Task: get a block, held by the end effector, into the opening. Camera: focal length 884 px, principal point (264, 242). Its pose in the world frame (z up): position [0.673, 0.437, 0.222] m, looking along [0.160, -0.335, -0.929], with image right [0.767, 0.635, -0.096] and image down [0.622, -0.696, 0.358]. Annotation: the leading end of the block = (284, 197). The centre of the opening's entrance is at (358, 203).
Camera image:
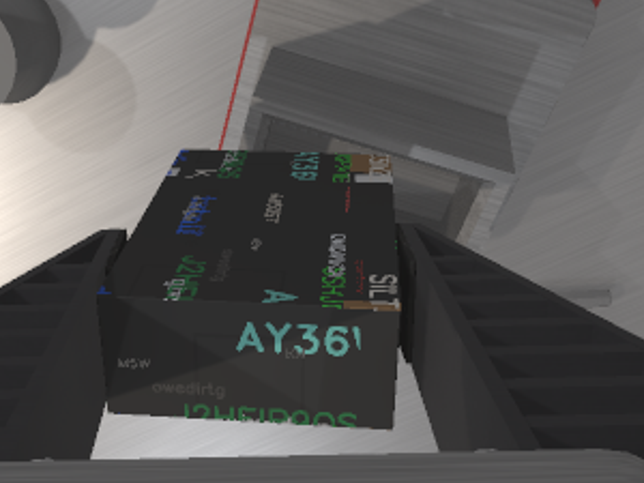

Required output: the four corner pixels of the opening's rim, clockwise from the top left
(269, 124), (483, 187), (441, 277), (243, 218)

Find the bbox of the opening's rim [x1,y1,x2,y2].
[243, 124, 483, 277]

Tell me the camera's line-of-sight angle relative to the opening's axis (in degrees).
31.7°

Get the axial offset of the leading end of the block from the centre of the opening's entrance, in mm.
12.7 mm

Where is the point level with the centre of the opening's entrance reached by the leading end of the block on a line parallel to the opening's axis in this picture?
(293, 166)

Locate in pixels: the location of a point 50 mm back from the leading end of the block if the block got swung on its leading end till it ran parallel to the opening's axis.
(239, 366)

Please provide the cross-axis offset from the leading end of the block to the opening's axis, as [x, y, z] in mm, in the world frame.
[16.0, 2.8, -1.0]

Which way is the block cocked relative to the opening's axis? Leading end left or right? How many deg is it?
left, 1.6°

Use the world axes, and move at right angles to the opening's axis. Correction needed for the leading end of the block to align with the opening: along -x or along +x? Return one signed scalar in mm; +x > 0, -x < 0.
16.0

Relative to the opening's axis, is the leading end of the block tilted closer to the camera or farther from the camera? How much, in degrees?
farther, 9.4°

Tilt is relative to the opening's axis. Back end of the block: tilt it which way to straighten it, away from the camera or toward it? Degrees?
Away from the camera, 9.4°

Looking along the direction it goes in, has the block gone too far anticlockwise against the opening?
Yes

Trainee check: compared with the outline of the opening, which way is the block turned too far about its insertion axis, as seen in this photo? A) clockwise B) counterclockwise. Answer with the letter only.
B

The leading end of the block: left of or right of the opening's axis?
left

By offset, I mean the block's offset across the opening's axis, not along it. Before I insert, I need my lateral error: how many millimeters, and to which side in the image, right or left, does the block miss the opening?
15.2 mm, left

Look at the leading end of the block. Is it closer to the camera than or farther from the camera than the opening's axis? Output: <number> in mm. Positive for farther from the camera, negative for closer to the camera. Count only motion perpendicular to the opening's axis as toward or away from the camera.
-5.9

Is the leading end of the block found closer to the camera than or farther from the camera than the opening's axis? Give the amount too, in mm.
closer, 5.9 mm

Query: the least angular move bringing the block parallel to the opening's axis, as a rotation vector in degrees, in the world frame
[9, 3, 0]

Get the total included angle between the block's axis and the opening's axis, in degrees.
9.6°
